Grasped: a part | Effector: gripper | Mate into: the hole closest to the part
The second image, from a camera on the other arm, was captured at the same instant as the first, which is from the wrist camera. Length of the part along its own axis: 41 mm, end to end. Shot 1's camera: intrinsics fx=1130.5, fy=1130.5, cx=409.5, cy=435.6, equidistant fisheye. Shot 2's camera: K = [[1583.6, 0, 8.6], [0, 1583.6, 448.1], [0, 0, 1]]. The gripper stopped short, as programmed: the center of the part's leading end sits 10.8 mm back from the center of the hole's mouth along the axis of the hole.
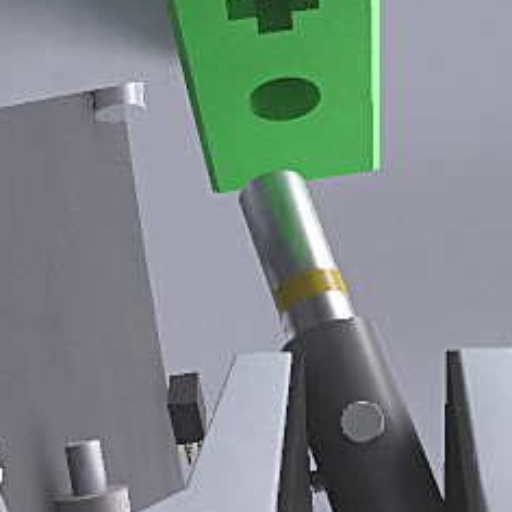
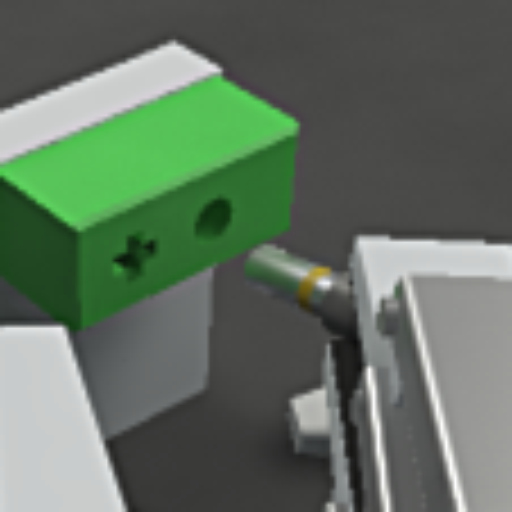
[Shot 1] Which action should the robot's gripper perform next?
Tilt the part's back end 10.7° left, pivoting on its tip. Move the part 2.7 mm right. Then slide it straight in.
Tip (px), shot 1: (270, 189)
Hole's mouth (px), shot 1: (284, 99)
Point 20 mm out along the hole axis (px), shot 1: (308, 265)
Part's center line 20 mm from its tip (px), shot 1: (334, 363)
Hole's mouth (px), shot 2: (213, 220)
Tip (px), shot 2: (259, 266)
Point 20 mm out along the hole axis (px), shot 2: (303, 280)
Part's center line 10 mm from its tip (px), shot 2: (306, 286)
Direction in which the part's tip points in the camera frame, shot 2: [-0.57, -0.38, 0.73]
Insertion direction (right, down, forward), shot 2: [-0.58, -0.53, 0.62]
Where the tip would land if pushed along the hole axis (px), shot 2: (212, 234)
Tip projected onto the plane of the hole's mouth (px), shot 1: (259, 103)
